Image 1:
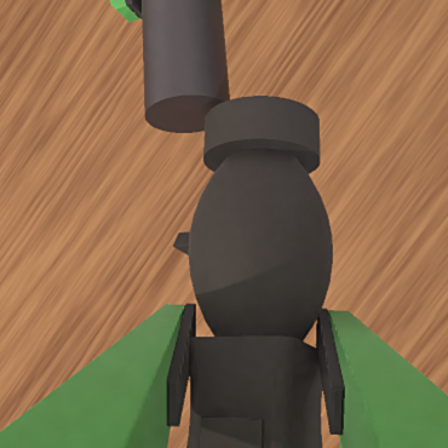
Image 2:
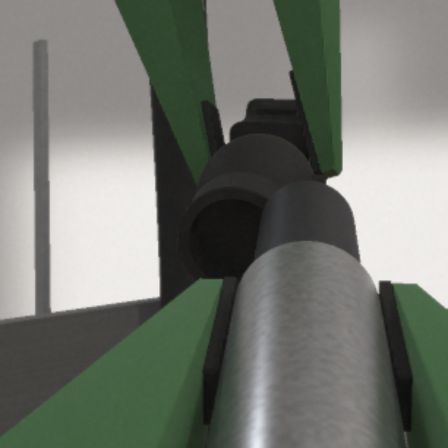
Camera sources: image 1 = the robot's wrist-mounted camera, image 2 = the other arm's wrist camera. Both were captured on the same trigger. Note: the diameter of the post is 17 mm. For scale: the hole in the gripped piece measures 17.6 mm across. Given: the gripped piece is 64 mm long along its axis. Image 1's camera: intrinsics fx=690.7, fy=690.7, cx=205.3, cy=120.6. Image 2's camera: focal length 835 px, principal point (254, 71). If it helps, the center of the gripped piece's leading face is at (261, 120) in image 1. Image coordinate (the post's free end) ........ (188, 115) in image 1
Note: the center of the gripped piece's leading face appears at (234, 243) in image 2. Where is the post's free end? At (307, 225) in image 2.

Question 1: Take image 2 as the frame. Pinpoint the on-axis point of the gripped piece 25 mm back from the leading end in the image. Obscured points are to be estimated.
(257, 195)
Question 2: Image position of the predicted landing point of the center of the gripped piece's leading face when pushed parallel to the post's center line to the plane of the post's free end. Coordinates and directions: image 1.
(260, 108)
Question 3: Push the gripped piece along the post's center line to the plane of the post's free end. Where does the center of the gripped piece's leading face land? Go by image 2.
(233, 249)
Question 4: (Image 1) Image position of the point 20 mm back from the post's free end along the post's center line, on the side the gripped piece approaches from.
(193, 212)
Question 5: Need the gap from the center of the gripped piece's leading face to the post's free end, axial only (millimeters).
2.7
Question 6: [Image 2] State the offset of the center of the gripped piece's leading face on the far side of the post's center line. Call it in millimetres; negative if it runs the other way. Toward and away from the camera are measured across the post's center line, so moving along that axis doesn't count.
+6.3
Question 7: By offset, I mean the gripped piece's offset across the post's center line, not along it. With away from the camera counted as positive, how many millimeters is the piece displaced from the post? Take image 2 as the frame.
6.3 mm
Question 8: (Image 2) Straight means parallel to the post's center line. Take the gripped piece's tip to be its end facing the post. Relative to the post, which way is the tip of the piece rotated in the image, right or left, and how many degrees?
Left, 6 degrees
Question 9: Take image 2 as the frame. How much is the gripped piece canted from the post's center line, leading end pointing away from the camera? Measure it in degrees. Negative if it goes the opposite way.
+3
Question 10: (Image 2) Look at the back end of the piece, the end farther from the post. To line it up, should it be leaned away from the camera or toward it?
Away
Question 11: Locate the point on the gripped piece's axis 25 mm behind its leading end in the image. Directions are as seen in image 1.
(260, 247)
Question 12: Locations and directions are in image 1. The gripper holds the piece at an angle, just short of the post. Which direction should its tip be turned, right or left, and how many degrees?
Left, 6 degrees
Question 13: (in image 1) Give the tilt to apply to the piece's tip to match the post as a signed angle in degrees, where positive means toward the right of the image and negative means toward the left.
-6°
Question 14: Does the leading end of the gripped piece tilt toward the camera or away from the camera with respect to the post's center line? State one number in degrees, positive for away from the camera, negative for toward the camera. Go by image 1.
0
